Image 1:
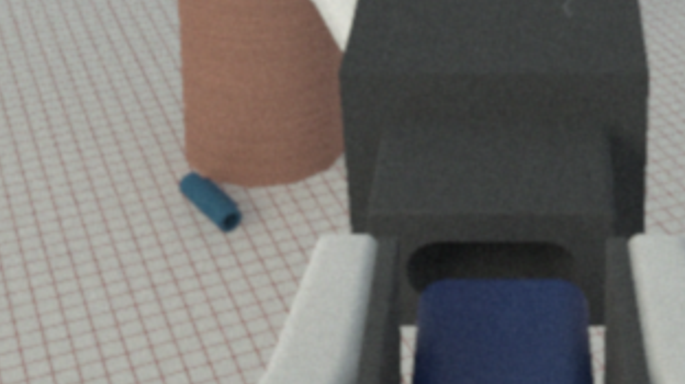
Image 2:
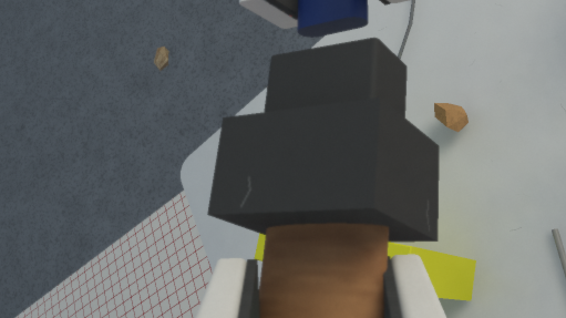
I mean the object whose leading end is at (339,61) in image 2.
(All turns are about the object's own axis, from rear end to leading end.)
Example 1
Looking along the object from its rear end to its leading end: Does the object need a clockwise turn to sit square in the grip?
yes
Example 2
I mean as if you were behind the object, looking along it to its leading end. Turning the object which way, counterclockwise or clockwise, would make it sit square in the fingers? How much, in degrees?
clockwise, 30°
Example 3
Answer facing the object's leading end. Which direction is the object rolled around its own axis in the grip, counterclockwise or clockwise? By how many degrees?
clockwise, 30°
